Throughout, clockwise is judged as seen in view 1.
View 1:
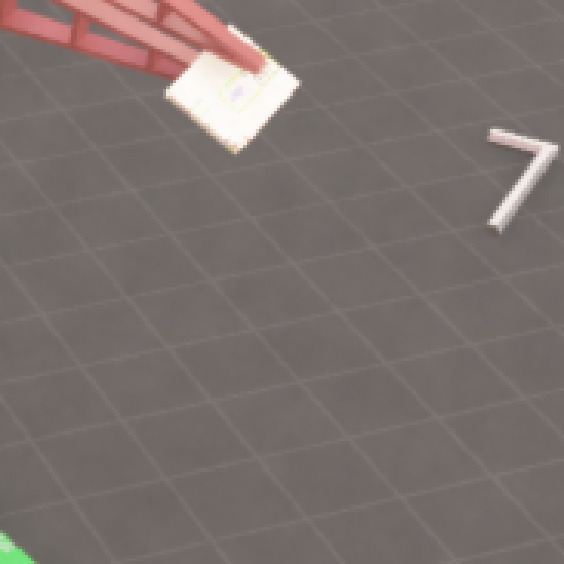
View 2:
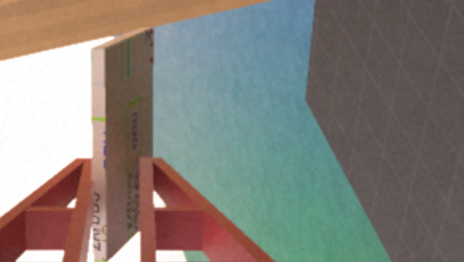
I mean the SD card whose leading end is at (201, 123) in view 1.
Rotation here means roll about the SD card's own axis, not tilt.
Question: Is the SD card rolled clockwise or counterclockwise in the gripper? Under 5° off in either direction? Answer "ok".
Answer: Clockwise
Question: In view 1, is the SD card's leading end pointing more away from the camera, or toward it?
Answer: Toward
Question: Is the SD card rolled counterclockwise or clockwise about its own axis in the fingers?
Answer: Clockwise
